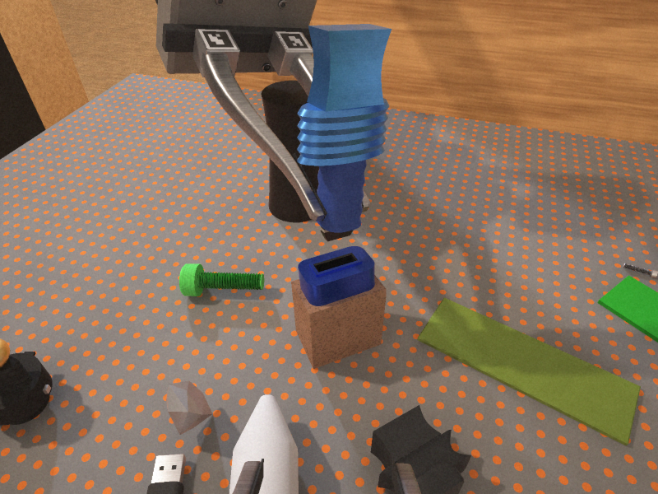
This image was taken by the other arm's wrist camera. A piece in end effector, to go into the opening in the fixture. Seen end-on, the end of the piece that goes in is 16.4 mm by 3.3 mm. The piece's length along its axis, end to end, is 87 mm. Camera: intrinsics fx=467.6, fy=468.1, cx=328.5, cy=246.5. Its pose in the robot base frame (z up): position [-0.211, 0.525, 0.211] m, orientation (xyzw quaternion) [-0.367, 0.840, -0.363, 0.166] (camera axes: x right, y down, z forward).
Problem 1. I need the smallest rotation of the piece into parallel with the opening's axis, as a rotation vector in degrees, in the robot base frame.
[-7, 2, 1]

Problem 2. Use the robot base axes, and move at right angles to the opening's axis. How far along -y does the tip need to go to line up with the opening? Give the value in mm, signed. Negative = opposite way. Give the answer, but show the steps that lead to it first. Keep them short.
Move right ≈ -1.8 mm, along [-0.65, -0.76, 0.05]
Move farther from the camera ≈ -0.5 mm, along [0.75, -0.65, -0.14]
y: -1.8 × -0.76 + -0.5 × -0.65 = 1.7 mm
Answer: -1.7

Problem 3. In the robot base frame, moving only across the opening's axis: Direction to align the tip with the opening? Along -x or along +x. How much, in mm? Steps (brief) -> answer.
Move right ≈ -1.8 mm, along [-0.65, -0.76, 0.05]
Move farther from the camera ≈ -0.5 mm, along [0.75, -0.65, -0.14]
x: -1.8 × -0.65 + -0.5 × 0.75 = 0.8 mm
Answer: 0.8 mm +x

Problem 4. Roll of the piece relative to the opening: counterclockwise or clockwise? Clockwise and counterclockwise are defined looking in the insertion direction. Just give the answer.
counterclockwise

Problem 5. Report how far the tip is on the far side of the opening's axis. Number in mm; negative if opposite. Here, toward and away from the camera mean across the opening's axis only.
+0.5

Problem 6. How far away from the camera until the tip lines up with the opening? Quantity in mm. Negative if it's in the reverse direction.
-0.5

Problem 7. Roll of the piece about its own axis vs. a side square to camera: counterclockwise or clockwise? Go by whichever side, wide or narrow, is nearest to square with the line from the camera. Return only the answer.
counterclockwise

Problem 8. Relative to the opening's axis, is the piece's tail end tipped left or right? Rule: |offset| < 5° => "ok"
right

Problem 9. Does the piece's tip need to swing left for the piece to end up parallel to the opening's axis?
no

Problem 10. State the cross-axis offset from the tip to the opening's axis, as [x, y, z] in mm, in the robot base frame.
[0.8, 1.7, 0.0]

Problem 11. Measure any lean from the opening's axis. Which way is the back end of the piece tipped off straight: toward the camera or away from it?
The back end is tipped away from the camera.

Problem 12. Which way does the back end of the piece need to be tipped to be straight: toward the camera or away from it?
The back end needs to be tipped toward the camera.

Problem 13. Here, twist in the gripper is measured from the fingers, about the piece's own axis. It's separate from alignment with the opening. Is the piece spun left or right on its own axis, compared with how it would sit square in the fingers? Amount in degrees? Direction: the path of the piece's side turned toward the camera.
1° left

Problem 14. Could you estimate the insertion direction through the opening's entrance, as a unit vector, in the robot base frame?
[-0.14, 0.05, -0.99]

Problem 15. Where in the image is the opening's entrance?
(335, 262)

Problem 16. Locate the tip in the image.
(337, 237)

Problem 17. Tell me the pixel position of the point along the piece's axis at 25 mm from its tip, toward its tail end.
(340, 186)

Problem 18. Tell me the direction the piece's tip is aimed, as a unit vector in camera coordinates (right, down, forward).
[-0.04, 0.85, 0.53]

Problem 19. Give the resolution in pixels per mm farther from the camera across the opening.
1.3

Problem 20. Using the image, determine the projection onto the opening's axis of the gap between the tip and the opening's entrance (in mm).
13.7

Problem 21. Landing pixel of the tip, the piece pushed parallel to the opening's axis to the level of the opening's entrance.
(339, 261)
